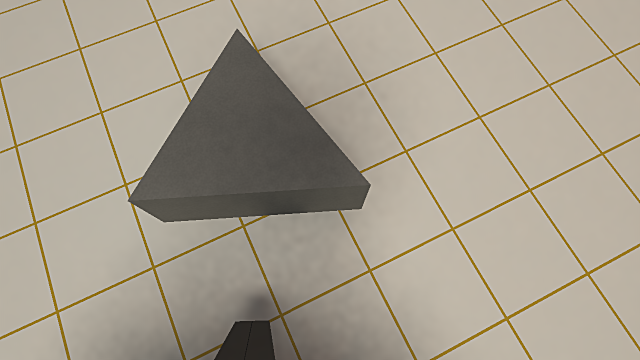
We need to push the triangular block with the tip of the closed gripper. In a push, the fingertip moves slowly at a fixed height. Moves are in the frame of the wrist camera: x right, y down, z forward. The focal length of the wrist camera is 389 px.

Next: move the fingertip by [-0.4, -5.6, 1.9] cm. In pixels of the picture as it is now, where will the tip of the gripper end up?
[251, 155]

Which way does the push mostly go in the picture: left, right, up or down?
up

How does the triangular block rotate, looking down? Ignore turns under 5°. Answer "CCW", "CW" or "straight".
straight
